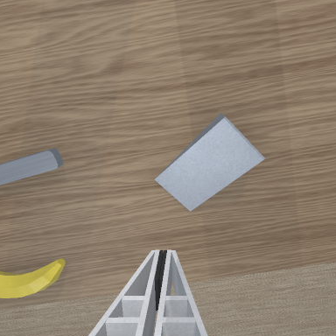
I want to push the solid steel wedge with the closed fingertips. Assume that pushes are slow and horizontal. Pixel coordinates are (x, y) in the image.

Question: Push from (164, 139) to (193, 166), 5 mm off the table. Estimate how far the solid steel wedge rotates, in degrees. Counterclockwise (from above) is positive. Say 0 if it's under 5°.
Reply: 27
